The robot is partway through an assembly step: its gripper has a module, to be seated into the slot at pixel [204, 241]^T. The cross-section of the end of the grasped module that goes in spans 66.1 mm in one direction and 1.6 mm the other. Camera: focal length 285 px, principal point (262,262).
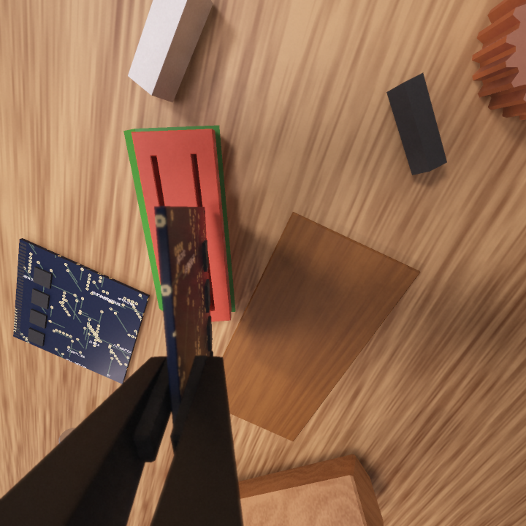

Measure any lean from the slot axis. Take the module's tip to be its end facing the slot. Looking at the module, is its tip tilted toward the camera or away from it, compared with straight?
away

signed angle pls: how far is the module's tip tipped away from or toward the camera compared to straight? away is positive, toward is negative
+11°

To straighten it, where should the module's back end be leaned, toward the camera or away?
It should be leaned away from the camera.

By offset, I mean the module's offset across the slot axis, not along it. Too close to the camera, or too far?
Too far.

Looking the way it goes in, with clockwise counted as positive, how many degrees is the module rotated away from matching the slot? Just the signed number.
+3

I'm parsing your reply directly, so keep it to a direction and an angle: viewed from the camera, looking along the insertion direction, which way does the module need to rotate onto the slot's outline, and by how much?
counterclockwise 3°

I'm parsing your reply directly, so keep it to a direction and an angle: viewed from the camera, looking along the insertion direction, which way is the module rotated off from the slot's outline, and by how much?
clockwise 3°

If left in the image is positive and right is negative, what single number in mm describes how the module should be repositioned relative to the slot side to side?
+6.9 mm

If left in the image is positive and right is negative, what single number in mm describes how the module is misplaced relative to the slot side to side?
-6.9 mm
